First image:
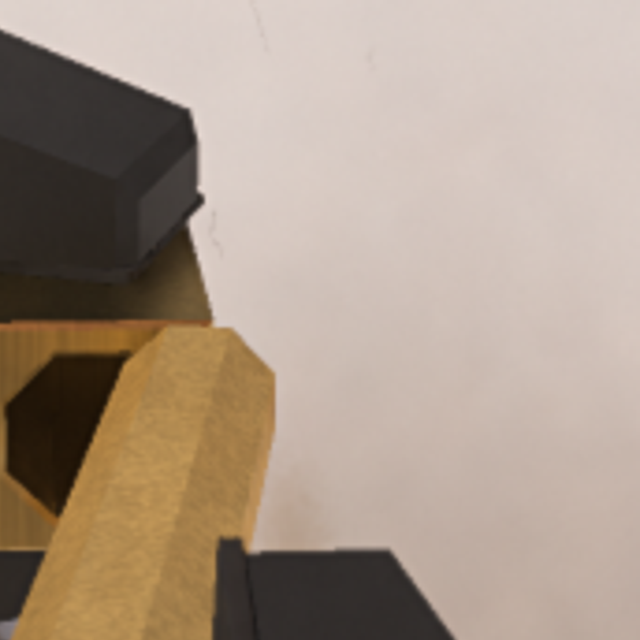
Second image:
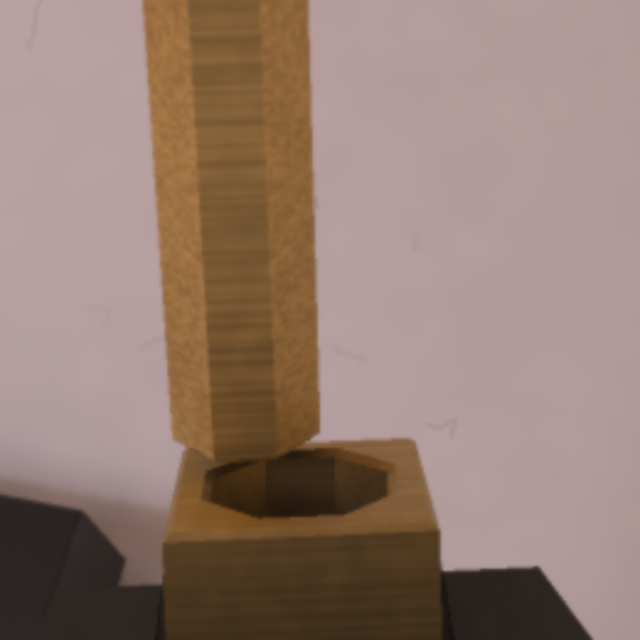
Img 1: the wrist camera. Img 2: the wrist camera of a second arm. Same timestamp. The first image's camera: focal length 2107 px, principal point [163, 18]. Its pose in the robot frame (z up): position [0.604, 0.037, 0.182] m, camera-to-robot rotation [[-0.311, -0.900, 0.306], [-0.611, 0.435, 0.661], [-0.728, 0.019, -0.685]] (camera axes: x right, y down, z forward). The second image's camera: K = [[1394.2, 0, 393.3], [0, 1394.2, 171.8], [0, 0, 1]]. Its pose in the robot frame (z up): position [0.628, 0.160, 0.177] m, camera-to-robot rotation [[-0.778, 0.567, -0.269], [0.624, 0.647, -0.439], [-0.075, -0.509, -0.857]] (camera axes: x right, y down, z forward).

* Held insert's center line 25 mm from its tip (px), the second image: [228, 32]
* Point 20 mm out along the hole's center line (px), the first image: [106, 603]
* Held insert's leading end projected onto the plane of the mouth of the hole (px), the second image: [248, 447]
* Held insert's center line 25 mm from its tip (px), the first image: [139, 595]
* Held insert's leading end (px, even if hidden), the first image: [200, 394]
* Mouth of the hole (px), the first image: [91, 439]
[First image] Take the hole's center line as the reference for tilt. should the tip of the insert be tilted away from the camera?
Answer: no
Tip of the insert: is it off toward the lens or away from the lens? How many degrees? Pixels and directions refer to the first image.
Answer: Away from the lens, 2°
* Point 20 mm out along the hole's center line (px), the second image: [291, 133]
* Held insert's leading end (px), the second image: [247, 429]
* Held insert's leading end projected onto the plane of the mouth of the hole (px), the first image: [198, 387]
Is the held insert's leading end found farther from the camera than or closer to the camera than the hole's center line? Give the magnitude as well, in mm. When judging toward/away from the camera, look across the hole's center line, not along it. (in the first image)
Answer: Closer, 2.2 mm
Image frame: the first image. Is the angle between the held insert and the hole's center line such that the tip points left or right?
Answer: Right
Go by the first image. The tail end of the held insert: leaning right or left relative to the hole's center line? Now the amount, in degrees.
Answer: Left, 12°
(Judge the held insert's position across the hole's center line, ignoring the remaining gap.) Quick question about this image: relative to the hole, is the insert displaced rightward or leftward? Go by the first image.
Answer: It's displaced rightward.
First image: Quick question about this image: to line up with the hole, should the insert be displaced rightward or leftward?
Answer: It should be displaced leftward.
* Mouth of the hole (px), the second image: [300, 480]
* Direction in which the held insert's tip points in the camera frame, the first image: [0.13, -0.21, 0.97]
